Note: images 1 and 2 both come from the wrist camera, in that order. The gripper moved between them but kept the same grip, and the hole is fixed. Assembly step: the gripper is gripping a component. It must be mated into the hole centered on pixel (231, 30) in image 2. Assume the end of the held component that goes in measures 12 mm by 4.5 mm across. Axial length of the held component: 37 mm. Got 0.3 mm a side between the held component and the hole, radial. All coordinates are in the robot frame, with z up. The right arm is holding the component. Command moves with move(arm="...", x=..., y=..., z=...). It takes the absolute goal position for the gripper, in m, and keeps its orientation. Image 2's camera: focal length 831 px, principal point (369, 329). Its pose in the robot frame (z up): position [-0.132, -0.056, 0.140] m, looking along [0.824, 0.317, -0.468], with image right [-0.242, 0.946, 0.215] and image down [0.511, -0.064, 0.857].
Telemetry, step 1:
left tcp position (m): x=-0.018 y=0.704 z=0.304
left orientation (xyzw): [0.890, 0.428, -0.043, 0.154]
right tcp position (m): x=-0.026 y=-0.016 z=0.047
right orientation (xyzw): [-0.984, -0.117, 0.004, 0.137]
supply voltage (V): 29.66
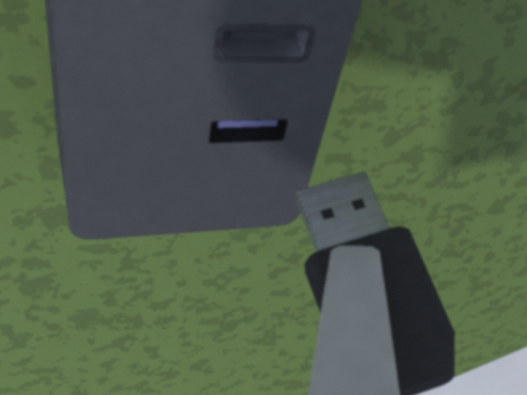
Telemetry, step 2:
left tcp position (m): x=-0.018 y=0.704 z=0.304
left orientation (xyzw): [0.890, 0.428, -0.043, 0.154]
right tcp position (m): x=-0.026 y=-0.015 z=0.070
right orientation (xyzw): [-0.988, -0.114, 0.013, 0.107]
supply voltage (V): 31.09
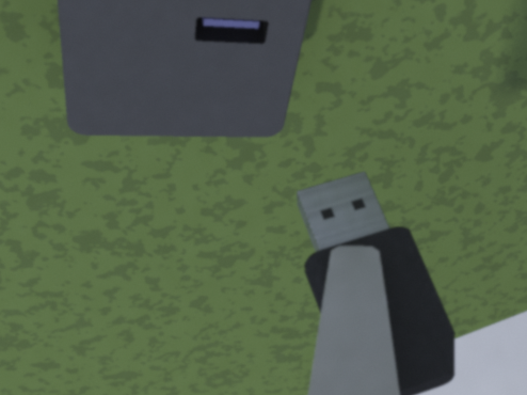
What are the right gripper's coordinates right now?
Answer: x=-0.026 y=-0.015 z=0.070

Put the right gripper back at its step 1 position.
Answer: move(arm="right", x=-0.026, y=-0.016, z=0.047)

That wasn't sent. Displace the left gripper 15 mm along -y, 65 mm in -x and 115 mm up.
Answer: move(arm="left", x=-0.083, y=0.689, z=0.419)

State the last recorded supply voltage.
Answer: 31.09 V

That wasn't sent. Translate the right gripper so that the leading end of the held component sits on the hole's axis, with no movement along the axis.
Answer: move(arm="right", x=-0.029, y=-0.027, z=0.070)
